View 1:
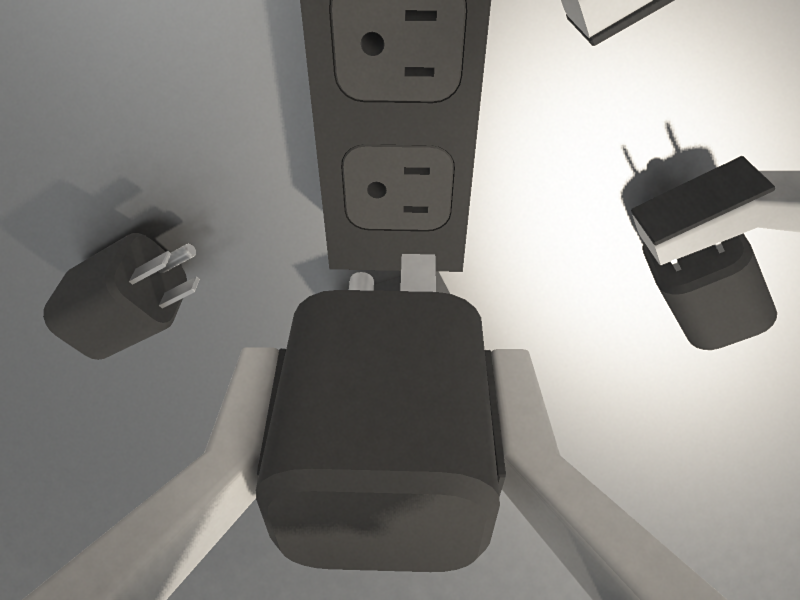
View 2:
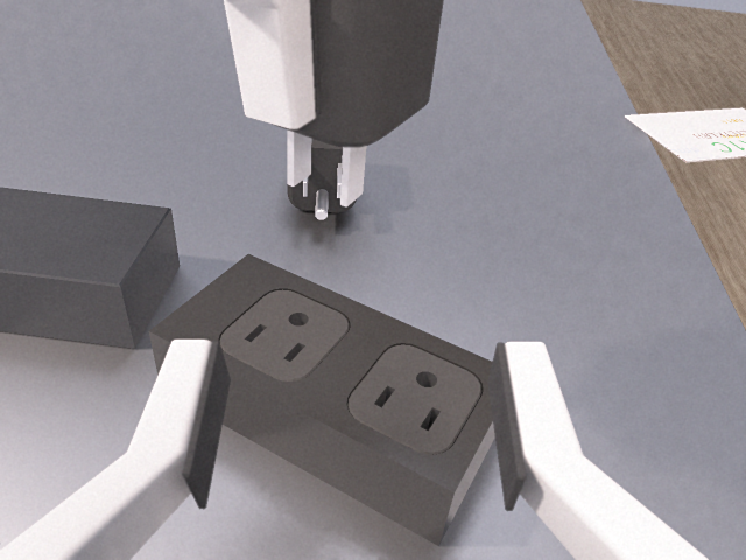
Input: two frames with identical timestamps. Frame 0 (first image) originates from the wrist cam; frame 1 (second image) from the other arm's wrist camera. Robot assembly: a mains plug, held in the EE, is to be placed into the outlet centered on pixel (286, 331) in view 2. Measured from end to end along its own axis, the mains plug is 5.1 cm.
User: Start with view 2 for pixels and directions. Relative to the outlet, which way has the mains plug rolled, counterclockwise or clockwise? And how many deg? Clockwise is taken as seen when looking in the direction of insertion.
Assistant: 0°
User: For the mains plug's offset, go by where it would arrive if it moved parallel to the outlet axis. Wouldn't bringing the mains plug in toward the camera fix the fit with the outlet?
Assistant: No
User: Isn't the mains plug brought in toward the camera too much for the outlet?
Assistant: Yes
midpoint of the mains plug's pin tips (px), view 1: (391, 280)
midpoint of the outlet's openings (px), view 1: (397, 190)
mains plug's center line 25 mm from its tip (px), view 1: (386, 381)
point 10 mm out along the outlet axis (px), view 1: (396, 211)
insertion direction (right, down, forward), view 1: [0.03, -0.70, 0.71]
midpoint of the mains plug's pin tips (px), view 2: (338, 180)
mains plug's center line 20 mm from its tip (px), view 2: (343, 88)
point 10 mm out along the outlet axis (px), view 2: (285, 303)
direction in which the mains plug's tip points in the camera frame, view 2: [-0.08, 0.76, 0.64]
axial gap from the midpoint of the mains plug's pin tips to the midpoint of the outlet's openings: 52 mm
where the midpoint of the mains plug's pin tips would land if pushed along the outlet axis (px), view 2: (329, 353)
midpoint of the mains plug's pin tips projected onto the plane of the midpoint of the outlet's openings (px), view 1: (399, 144)
